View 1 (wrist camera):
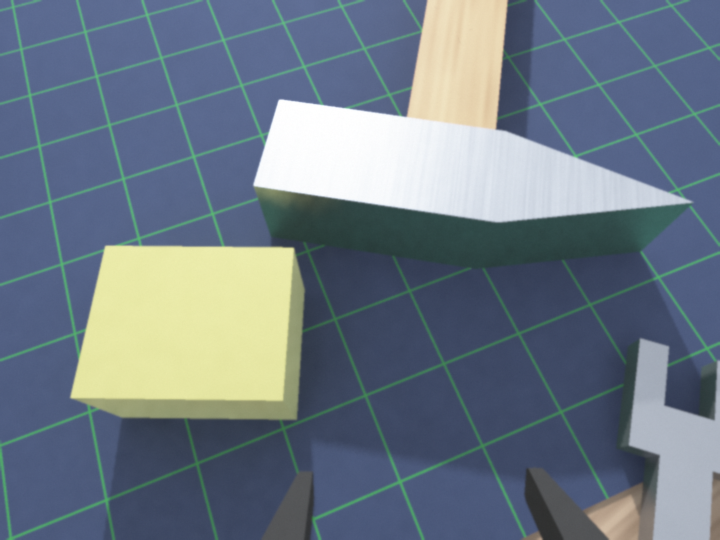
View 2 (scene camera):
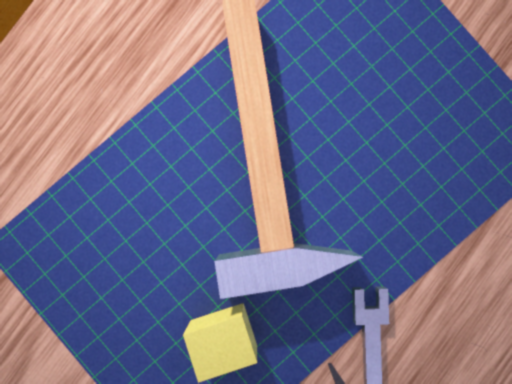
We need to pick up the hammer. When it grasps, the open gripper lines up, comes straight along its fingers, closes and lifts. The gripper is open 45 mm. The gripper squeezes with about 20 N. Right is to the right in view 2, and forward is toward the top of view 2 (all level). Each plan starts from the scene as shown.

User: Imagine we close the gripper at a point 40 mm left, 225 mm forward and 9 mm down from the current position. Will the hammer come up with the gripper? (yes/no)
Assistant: no

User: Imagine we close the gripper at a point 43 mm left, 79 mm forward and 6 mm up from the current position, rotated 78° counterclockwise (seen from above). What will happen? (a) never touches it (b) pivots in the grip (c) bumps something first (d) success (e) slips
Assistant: a

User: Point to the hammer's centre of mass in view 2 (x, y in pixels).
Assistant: [272, 251]
